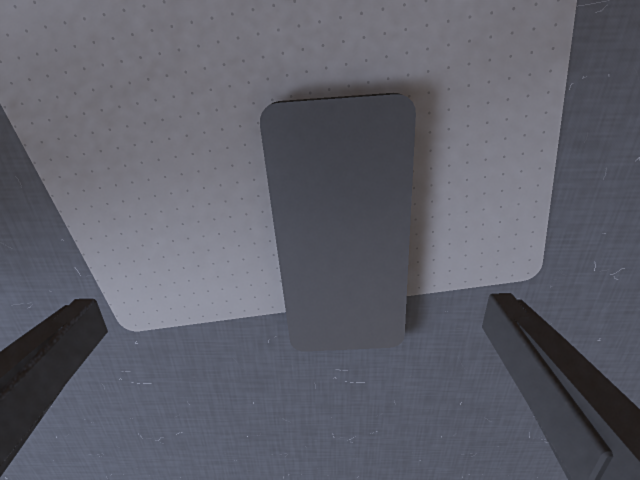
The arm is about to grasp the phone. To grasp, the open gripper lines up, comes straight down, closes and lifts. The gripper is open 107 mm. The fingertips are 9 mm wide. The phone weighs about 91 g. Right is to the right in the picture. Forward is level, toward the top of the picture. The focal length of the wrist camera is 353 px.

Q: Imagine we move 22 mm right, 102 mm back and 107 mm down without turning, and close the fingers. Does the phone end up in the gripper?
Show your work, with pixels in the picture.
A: Open fingertips: (263, 334) and (420, 332)
Their height above the table: 3 mm
Way in: clear.
The fingers overlap it by 7 mm from their tips.
Width at the pads: 75 mm
Once gripped, the pads press on it head-on.
Weight: about 91 g
Center of mass: (342, 242), 70 mm horizontally from the middle of where it's gripped
The pads can hold that.
Answer: Yes
